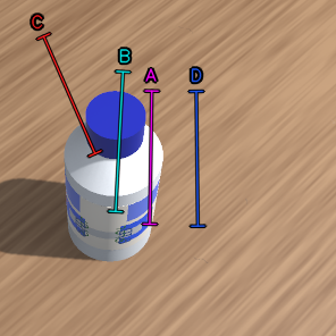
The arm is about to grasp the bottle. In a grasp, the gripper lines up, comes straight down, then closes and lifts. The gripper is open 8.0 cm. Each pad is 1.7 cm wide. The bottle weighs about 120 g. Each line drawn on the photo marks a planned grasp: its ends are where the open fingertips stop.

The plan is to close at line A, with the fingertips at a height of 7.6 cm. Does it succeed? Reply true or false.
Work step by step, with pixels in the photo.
Open fingertips: (149, 224) and (151, 90)
Way in: clear.
The fingers overlap it by 2.8 cm from their tips.
They meet a corner or a slope.
That's too steep for friction to hold.
Answer: false
